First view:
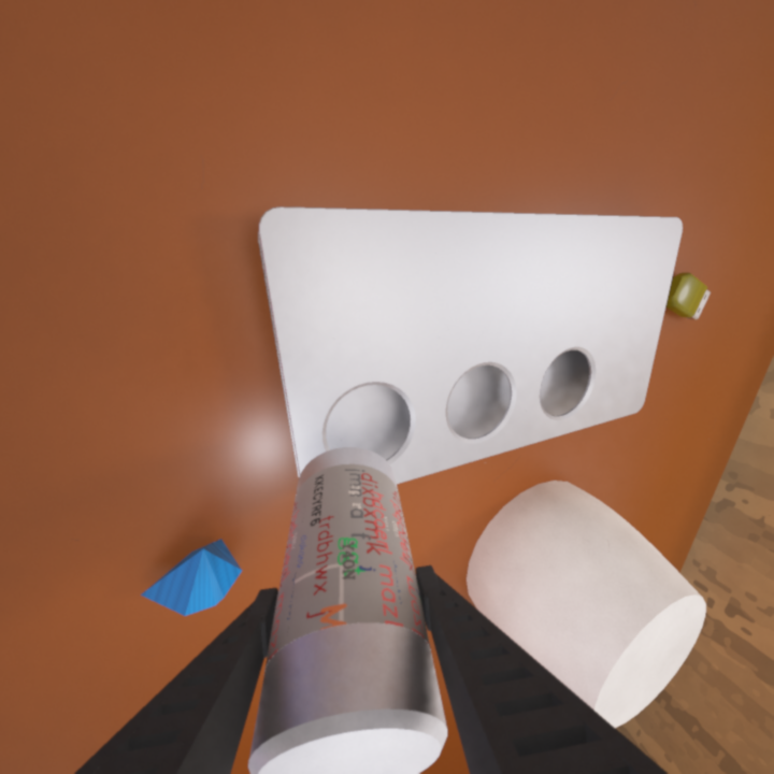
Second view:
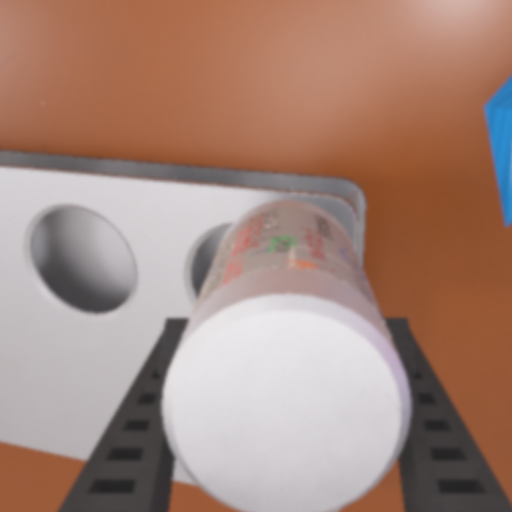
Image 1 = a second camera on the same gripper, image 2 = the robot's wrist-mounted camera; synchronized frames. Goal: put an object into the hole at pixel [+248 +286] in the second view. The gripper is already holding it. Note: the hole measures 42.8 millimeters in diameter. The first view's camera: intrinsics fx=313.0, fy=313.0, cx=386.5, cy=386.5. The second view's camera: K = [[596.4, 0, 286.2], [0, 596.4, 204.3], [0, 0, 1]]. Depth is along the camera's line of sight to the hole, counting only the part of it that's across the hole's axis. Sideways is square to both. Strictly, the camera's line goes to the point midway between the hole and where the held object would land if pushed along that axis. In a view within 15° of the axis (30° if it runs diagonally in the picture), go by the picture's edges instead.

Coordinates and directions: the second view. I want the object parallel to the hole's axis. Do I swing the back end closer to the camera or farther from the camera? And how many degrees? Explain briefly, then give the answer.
Leading end at (286, 266)
50 mm back along its center line: (286, 337)
If it were straight, that would be at (227, 365)
The difference has a component of 48.6 px closer to the camera
At about 3.68 px/mm, that's 48.6 / 3.68 = 13.2 mm
Its back end leans asin(13.2 / 50) = 15° that way, so its leading end points farther from the camera
Final answer: Farther, 15°

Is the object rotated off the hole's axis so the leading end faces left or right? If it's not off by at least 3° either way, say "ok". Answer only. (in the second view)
Left

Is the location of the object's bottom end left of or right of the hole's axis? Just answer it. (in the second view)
Right

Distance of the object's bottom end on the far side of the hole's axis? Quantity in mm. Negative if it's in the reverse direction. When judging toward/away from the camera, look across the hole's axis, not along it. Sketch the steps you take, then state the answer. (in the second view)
The second view: leading end at (286, 266), hole at (248, 286)
The first view: leading end at (347, 482), hole at (371, 429)
Let g be the gap along the axis, d the offset away from the second view's camera, and s the offset to the right in the second view
s ≈ 6.7 mm
In the second view it looks -11.3 mm out along the axis: 0.56 g + 0.83 d - 0.02 s = -11.3
In the first view it looks 10.8 mm out along the axis: 0.51 g - 0.41 d - 0.75 s = 10.8
Solving: g = 13.1 mm, d = -22.3 mm
Final answer: -22.3
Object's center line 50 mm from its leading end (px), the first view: (349, 605)
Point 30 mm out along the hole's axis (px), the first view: (397, 459)
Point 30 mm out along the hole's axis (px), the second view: (214, 335)
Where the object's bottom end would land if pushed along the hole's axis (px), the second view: (297, 248)
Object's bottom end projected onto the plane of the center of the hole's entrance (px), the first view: (340, 467)
